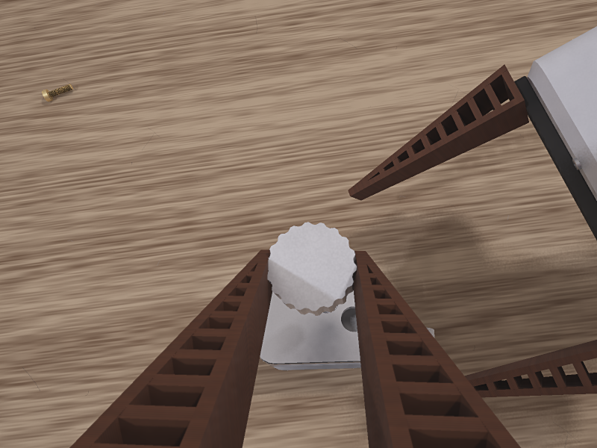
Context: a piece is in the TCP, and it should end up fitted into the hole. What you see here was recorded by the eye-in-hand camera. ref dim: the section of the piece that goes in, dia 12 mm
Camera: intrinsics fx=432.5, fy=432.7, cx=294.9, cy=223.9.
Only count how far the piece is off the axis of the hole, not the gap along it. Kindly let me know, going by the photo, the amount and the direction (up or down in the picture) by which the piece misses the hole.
Up, 2.7 mm
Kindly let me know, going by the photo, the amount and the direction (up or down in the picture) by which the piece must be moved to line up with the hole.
Down, 2.7 mm
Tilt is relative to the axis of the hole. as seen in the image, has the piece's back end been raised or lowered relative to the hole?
it's been lowered.
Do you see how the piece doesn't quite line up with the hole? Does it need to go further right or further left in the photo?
It needs to go further right.
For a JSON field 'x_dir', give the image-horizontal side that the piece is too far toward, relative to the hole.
left
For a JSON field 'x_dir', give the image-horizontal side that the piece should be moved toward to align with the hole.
right
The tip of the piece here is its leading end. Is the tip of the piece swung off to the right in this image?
Yes.
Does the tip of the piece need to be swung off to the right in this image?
No.
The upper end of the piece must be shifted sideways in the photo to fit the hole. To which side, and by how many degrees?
Right, 3°
